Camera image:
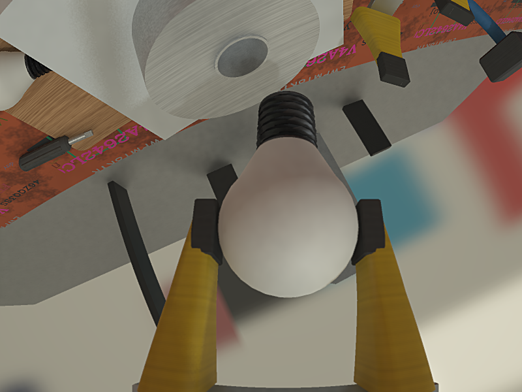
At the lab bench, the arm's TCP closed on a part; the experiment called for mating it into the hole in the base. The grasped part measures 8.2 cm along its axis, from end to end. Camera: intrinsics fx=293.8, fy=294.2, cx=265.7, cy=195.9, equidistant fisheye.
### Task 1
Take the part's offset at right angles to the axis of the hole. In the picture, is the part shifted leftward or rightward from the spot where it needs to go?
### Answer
It's shifted rightward.
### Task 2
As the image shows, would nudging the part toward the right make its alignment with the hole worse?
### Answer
Yes
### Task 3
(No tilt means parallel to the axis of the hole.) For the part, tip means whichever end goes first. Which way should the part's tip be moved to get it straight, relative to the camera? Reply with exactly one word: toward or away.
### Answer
toward
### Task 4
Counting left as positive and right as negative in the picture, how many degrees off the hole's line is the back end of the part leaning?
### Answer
21°
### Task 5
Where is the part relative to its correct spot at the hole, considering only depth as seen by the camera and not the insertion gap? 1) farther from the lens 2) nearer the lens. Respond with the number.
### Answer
1
